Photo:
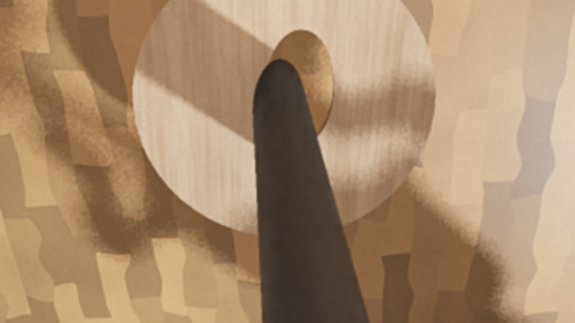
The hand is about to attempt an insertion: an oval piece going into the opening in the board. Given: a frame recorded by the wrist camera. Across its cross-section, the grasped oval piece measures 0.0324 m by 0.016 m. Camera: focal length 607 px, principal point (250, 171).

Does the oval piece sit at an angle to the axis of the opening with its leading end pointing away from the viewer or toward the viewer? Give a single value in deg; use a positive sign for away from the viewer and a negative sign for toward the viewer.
-1
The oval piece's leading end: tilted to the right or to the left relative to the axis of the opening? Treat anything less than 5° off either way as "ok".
ok
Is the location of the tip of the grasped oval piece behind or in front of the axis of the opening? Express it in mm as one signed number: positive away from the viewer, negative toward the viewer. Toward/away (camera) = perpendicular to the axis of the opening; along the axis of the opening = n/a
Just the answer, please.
5.6
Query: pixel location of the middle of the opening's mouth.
(299, 90)
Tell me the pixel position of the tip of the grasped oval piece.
(278, 109)
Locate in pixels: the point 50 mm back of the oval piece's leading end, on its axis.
(290, 188)
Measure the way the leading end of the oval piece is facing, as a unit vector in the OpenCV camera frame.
[-0.01, -0.45, 0.89]
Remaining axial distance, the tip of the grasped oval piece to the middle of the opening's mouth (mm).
0.6 mm
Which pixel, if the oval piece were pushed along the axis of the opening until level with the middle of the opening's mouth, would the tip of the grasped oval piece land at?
(278, 108)
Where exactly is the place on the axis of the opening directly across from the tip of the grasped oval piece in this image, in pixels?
(299, 91)
